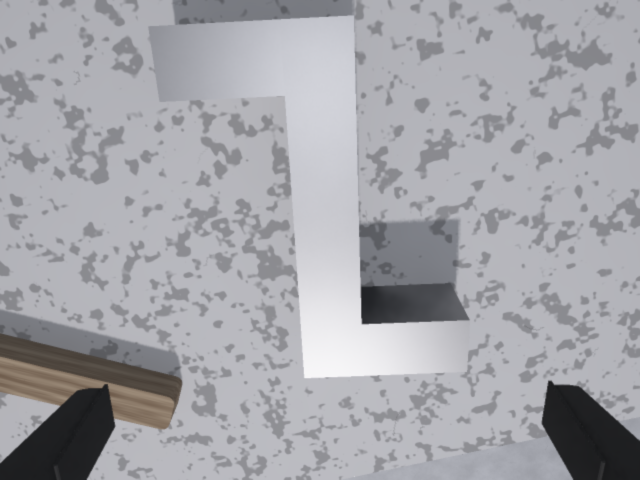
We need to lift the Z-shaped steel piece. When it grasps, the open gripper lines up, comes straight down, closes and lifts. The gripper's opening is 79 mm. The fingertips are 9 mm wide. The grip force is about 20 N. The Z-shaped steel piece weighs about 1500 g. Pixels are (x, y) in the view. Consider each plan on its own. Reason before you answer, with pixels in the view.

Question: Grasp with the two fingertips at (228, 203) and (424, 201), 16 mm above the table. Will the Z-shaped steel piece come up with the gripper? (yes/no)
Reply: Way in: clear.
The fingers overlap it by 19 mm from their tips.
Width at the pads: 24 mm
Once gripped, the pads press on it head-on.
Weight: about 1500 g
Center of mass: (325, 205), 1 mm horizontally from the middle of where it's gripped
The pads can hold that.
Answer: yes

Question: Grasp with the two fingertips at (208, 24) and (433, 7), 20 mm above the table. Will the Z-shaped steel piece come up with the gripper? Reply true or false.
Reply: Way in: a finger hits the Z-shaped steel piece at (200, 37).
Answer: false
